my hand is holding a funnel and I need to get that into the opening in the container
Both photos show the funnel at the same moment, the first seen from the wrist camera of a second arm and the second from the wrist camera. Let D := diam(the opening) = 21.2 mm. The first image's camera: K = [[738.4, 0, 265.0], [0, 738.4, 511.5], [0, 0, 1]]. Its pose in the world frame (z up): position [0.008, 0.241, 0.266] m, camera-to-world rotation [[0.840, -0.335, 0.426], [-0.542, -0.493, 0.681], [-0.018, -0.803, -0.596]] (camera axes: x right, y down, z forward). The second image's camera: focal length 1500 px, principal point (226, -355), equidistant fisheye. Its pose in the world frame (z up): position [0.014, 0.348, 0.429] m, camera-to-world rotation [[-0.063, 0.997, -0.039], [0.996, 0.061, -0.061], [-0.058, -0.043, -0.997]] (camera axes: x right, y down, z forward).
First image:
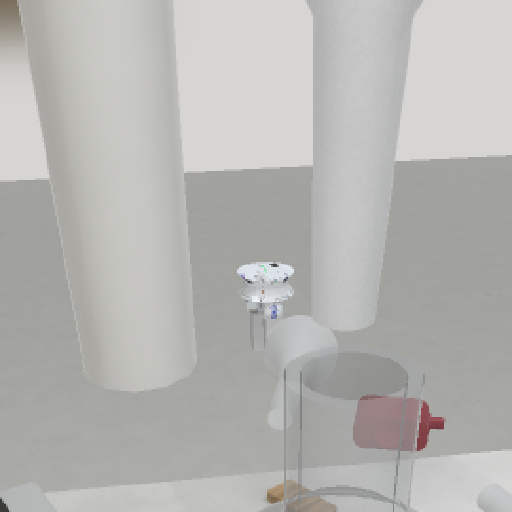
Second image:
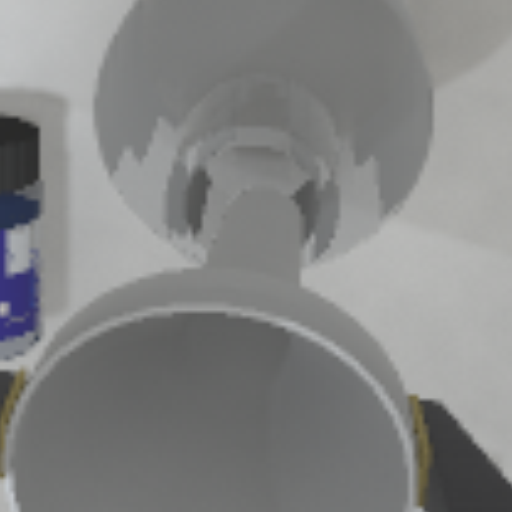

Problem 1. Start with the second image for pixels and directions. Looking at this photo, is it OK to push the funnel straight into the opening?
Yes. It's lined up and straight, so slide it straight in.

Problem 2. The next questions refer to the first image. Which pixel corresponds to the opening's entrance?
(353, 374)

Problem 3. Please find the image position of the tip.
(343, 317)

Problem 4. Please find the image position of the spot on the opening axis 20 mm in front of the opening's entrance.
(359, 273)

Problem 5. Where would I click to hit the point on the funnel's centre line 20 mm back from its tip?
(350, 207)

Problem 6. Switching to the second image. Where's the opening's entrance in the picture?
(251, 207)

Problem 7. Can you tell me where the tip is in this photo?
(262, 223)

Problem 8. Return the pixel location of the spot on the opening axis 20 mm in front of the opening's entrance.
(245, 251)

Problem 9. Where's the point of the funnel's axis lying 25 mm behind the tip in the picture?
(250, 283)

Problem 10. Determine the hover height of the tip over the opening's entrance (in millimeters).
11.5

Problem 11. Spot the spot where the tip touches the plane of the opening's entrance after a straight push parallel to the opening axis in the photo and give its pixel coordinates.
(265, 199)

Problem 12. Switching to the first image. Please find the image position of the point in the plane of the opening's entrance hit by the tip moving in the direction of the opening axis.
(340, 372)

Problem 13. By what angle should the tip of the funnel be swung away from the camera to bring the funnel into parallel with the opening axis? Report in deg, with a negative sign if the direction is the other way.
-1.5
